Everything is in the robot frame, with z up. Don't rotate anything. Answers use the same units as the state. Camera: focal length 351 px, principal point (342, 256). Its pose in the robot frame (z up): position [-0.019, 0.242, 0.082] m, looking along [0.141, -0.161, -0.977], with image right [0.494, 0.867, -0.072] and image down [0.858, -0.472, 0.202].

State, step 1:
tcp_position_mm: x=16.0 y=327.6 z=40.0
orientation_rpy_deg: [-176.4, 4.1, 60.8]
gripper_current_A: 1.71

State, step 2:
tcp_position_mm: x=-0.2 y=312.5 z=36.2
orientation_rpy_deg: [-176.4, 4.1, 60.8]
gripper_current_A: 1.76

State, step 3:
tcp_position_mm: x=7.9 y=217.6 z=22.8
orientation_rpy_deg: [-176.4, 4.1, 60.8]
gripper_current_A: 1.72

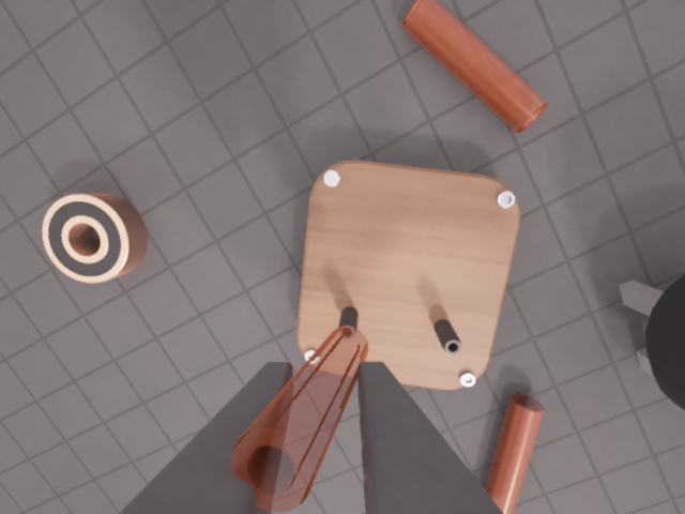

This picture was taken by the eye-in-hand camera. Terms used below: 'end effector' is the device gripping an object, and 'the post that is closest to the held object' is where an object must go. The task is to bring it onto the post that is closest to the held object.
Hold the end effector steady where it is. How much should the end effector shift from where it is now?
x=0.0 y=0.0 z=0.0
